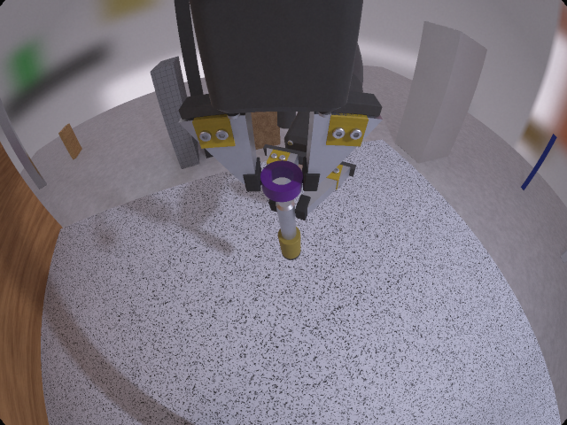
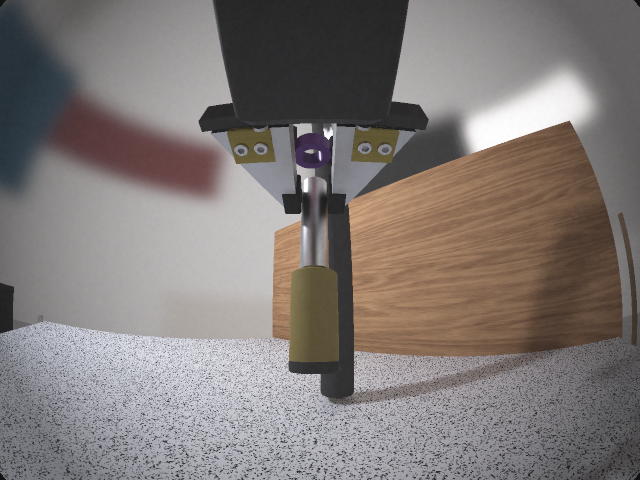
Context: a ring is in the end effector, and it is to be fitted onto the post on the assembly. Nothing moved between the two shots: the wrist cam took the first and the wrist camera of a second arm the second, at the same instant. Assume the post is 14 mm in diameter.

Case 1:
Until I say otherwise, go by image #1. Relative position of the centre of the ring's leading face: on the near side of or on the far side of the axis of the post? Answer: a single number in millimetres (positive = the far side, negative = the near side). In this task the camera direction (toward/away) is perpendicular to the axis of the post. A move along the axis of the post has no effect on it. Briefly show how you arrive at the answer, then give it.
Image #1: leading end at [282, 186], post at [285, 201]
Image #2: leading end at [312, 156], post at [314, 181]
Let g be the gap along the axis, d the offset away from image #1's camera, and s the offset to the right in image #1
s ≈ -0.6 mm
In image #1 it looks 10.0 mm out along the axis: 0.56 g + 0.83 d = 10.0
In image #2 it looks 16.7 mm out along the axis: 0.78 g + 0.56 d + 0.28 s = 16.7
Solving: g = 25.2 mm, d = -4.9 mm
Answer: -4.9
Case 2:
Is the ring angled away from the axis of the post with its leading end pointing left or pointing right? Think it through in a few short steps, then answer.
Leading end at [282, 186]
10 mm back along its center line: [281, 175]
If it were straight, that would be at [280, 175]
The difference has a component of 1.1 px right
At about 1.7 px/mm, that's 1.1 / 1.7 = 0.6 mm
Its back end leans asin(0.6 / 10) = 3° that way, so its leading end points left
Answer: left
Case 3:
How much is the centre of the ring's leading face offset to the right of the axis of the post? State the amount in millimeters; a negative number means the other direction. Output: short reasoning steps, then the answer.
Leading end at [282, 186], post at [285, 201]
Gap along the axis ≈ 25.6 mm
Pushed straight on, it lands at [284, 207]
Its miss has a component of 0.9 px left
Scale that way ≈ 1.37 px/mm
Offset = 0.9 / 1.37 = 0.7 mm
Answer: -0.7
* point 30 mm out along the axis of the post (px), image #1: [281, 174]
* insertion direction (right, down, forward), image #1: [0.08, 0.52, 0.85]
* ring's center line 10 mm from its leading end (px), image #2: [311, 146]
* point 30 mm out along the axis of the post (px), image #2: [315, 146]
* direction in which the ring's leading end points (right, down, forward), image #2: [0.06, 0.92, -0.40]
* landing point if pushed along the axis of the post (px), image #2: [311, 187]
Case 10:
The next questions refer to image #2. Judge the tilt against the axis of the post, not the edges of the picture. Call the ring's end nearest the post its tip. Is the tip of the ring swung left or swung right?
It's swung right.
